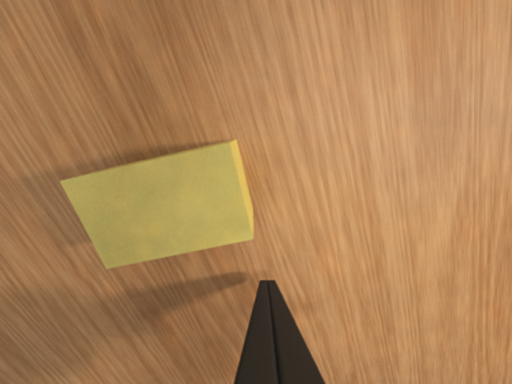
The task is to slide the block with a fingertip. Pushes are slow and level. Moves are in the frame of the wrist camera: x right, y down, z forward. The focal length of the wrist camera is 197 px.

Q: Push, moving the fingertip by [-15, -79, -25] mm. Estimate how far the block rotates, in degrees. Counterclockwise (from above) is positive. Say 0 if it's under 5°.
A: 39
